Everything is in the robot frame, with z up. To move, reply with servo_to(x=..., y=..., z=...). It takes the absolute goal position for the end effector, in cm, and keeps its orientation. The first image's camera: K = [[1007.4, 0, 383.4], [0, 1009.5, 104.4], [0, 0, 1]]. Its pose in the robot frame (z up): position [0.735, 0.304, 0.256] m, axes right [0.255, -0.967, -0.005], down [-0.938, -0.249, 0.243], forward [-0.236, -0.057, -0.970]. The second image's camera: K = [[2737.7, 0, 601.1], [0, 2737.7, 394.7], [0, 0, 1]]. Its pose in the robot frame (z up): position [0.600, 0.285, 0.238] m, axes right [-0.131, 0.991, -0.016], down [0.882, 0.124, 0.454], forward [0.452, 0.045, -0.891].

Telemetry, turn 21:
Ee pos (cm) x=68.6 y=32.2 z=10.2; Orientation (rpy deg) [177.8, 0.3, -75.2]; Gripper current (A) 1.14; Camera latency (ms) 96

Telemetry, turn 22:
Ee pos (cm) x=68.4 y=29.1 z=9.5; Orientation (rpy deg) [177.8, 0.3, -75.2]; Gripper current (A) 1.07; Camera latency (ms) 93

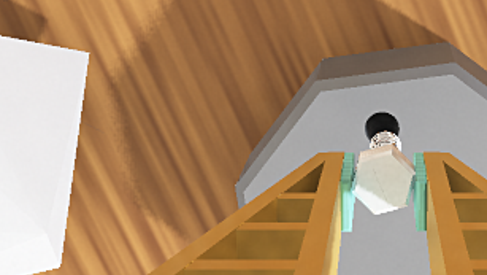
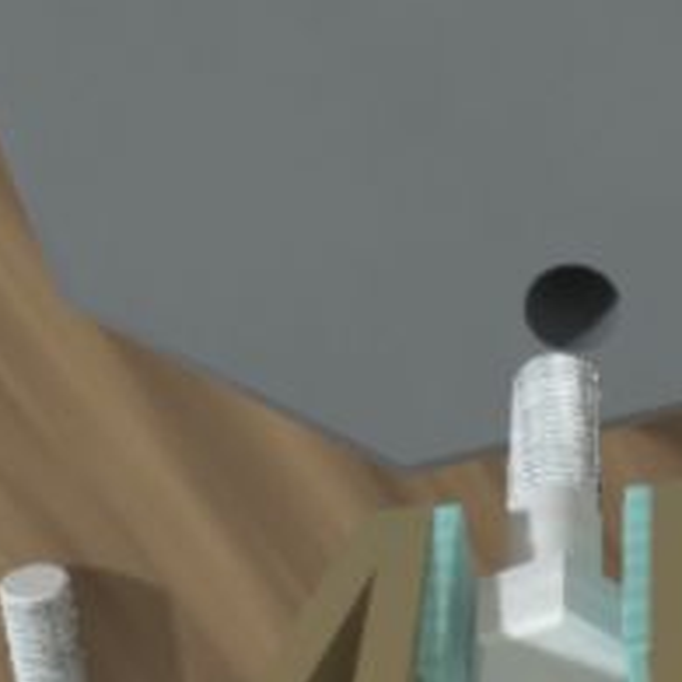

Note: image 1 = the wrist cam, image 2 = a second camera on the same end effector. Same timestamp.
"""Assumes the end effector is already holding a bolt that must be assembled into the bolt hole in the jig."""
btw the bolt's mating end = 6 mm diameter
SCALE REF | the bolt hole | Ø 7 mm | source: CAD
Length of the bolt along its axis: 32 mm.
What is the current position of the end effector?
x=68.4 y=29.1 z=9.5

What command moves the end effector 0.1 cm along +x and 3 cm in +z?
servo_to(x=68.5, y=29.1, z=12.5)

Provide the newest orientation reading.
[177.8, 0.3, -75.2]

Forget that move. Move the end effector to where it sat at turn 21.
servo_to(x=68.6, y=32.2, z=10.2)
